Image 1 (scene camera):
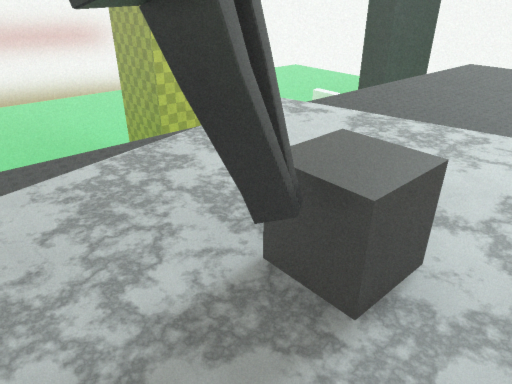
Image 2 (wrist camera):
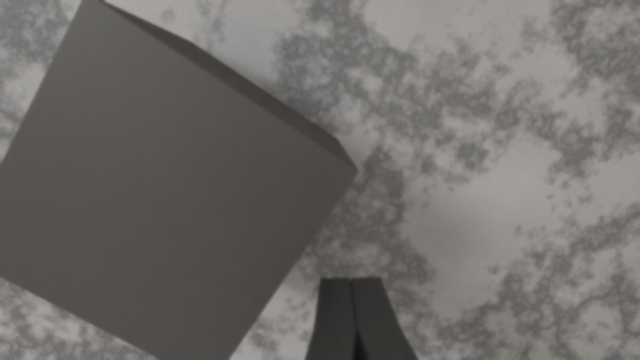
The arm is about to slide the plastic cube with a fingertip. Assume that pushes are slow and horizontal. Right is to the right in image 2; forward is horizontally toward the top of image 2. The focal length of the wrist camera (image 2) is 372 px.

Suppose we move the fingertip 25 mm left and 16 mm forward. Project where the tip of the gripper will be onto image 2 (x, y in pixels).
[252, 248]

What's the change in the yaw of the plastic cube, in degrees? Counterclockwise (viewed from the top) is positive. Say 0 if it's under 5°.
0

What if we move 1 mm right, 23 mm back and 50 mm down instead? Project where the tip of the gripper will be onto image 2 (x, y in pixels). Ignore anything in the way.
[336, 287]

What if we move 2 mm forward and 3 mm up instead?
[350, 303]

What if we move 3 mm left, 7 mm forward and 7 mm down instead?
[336, 266]

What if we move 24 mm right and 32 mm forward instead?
[446, 185]

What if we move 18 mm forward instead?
[350, 239]

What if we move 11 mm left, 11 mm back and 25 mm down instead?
[307, 294]
